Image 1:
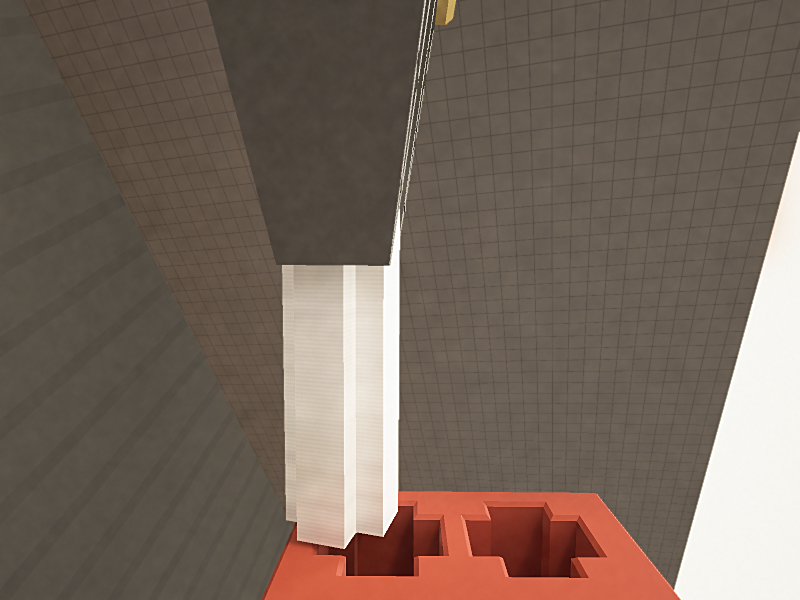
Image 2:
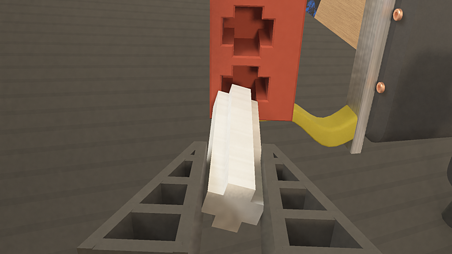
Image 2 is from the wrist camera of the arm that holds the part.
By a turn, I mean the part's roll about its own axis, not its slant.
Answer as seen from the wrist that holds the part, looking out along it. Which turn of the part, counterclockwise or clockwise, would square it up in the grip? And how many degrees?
counterclockwise, 15 degrees

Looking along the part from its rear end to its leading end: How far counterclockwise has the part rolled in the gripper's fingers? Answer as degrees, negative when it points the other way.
-15

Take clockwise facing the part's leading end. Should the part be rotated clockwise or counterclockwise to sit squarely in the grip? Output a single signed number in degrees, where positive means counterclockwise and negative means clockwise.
-15

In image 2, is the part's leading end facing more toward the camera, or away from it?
away
